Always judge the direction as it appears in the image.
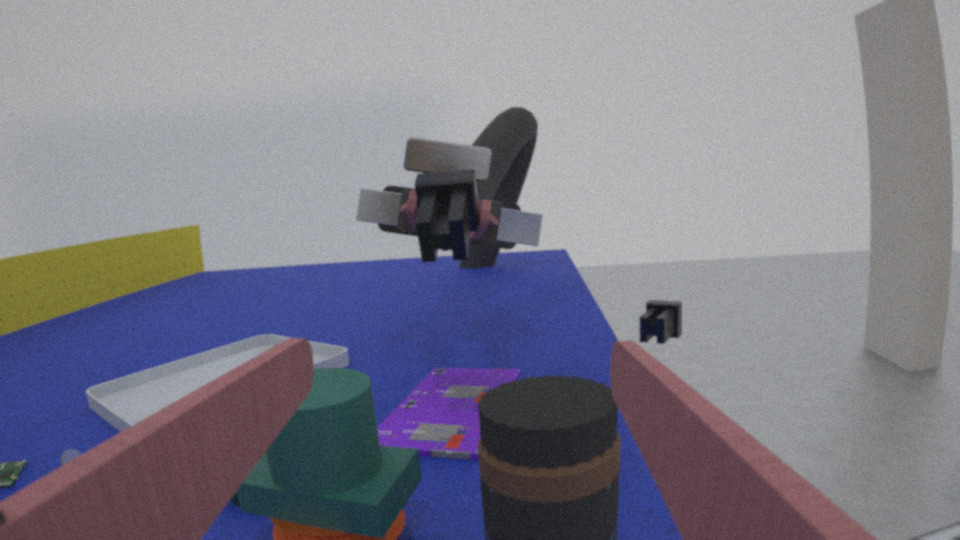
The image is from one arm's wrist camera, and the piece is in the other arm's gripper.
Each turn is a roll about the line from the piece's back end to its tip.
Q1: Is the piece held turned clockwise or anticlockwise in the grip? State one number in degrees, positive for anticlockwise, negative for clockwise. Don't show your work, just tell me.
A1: 14
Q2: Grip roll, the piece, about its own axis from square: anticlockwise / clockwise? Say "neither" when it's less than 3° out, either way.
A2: Anticlockwise
